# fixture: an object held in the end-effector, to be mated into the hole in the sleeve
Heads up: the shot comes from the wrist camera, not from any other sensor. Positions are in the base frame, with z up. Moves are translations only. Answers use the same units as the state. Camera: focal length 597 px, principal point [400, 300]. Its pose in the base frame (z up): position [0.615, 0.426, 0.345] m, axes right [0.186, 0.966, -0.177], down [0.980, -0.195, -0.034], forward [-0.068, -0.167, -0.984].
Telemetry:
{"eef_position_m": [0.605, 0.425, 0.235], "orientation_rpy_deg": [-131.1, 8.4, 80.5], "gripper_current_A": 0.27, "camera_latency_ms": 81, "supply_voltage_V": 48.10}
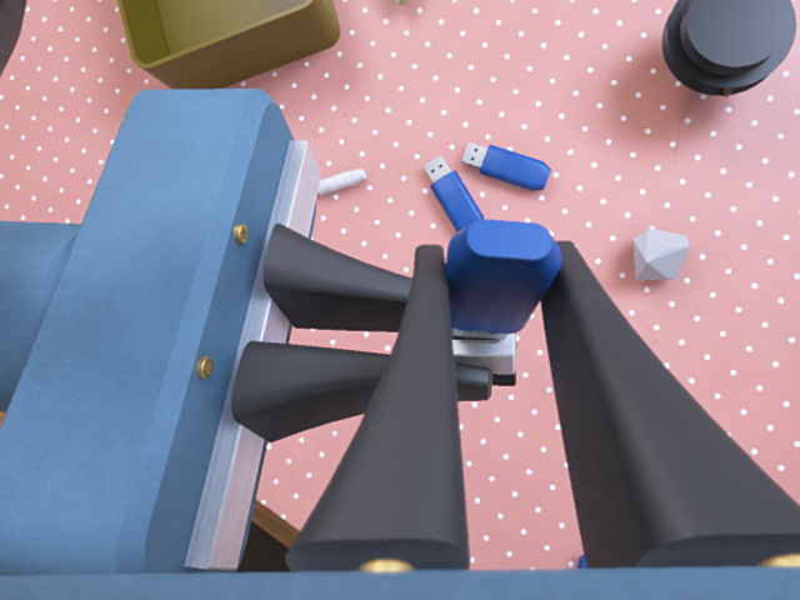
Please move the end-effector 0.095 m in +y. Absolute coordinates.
[0.605, 0.520, 0.235]
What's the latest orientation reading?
[-131.1, 8.4, 80.5]
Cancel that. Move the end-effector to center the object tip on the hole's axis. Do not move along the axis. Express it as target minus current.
[-0.001, -0.002, 0.000]
